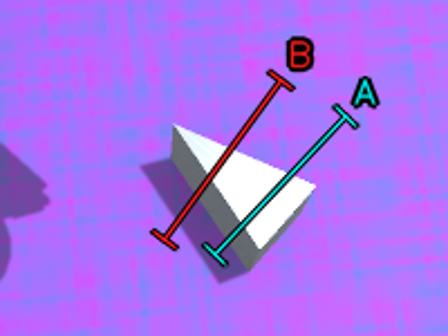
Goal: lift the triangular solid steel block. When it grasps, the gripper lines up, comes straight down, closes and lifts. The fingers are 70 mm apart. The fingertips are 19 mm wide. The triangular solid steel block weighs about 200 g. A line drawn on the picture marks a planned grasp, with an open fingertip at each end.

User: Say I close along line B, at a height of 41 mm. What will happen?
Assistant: The fingers miss it, and close on air.
